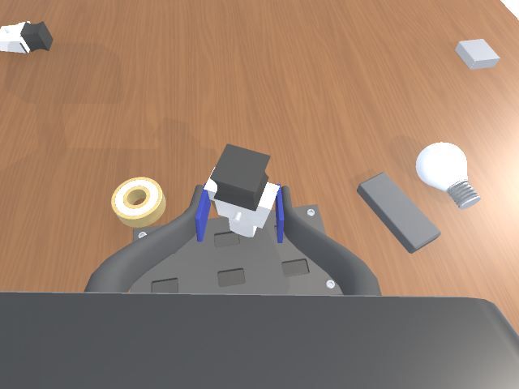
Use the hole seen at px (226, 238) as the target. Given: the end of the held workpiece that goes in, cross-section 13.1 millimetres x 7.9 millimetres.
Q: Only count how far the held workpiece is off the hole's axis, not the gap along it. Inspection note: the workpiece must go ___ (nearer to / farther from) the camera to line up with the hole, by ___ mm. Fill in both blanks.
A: Nearer to, 1.4 mm

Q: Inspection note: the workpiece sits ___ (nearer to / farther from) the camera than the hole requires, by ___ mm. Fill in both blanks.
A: Farther from, 1.4 mm

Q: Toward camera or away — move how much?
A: 1.4 mm toward the camera.

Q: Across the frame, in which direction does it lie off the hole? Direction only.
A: right

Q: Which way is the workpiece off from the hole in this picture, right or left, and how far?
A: Right, 9.9 mm

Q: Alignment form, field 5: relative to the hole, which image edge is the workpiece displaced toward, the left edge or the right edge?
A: Right edge

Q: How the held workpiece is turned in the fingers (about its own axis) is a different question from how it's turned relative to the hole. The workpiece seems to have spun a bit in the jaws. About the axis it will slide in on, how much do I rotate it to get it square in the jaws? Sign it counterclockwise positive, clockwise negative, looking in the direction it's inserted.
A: 18°

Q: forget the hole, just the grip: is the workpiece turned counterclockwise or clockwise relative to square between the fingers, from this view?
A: clockwise

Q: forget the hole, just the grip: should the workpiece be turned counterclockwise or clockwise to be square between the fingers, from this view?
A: counterclockwise

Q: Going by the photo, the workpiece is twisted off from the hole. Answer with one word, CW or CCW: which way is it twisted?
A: CW

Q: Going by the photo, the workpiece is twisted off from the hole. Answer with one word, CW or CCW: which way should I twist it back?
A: CCW
